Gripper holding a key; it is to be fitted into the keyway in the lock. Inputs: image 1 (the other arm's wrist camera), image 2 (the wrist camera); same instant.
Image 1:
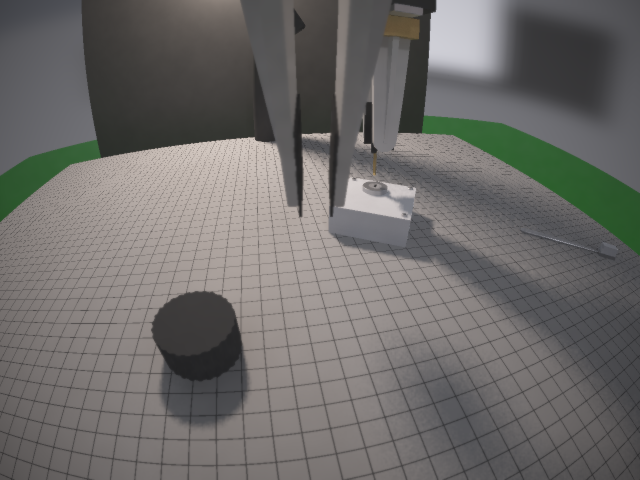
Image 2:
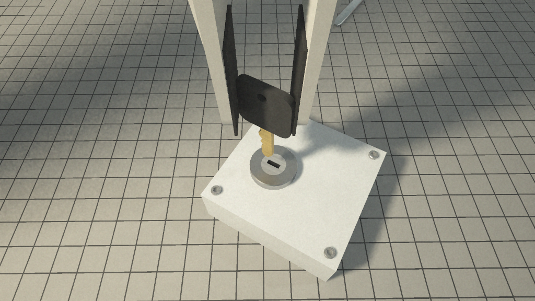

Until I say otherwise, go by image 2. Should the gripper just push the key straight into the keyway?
Not yet. Tilt the key's top 2.4 deg to the far side, pivoting on its tip. Shift the key 3.3 mm right. Then push it straight in.

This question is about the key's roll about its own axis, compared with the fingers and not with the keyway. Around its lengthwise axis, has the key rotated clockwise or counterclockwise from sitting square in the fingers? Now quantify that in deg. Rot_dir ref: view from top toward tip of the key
Clockwise, 31.5 deg
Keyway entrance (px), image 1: [375, 185]
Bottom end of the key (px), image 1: [374, 175]
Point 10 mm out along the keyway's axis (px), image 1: [376, 176]
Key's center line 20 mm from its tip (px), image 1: [375, 154]
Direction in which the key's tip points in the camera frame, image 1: [0.04, 0.86, 0.51]
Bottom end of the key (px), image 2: [267, 154]
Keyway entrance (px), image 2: [273, 164]
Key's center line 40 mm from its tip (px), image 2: [264, 99]
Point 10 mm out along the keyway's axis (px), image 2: [274, 153]
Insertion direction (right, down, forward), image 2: [0.00, 0.53, 0.85]
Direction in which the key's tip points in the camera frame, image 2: [0.03, 0.49, 0.87]
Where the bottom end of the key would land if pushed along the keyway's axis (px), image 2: [266, 164]
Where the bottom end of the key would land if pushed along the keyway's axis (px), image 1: [373, 184]
